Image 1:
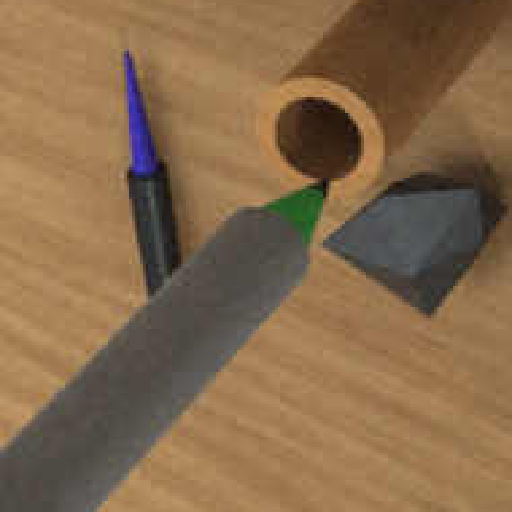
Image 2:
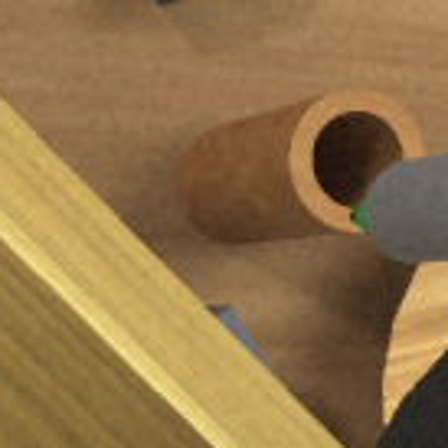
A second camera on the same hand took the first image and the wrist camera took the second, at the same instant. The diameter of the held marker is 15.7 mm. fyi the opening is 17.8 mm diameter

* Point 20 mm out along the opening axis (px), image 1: [267, 196]
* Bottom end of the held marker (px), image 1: [326, 182]
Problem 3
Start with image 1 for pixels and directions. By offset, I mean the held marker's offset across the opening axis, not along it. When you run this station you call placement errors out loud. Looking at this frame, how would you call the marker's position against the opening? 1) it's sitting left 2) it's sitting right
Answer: 2
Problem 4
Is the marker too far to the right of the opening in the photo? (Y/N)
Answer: Y
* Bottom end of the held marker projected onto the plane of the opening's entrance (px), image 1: [389, 109]
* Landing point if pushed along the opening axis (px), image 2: [296, 223]
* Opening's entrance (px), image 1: [317, 139]
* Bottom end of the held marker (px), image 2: [353, 216]
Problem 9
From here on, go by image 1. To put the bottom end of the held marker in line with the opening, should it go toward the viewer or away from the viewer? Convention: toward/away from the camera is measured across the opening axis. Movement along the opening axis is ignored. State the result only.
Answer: Away
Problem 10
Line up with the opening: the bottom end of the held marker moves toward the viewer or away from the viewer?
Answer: Away
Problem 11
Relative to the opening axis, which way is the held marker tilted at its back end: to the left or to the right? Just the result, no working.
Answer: Left
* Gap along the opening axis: 24.7 mm
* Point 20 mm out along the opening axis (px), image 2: [406, 150]
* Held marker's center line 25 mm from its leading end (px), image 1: [251, 262]
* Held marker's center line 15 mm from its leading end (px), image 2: [395, 212]
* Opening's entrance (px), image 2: [358, 159]
